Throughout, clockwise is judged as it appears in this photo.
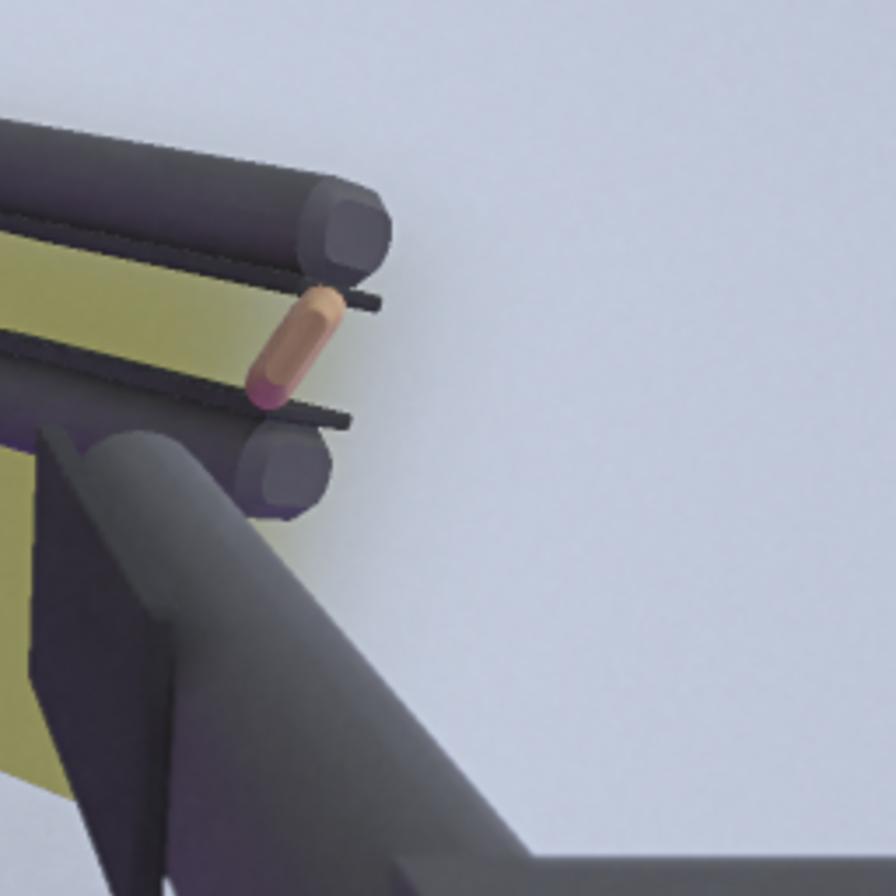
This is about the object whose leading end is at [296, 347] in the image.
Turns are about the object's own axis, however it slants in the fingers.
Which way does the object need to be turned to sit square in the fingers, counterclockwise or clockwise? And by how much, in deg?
Counterclockwise, 19.6°
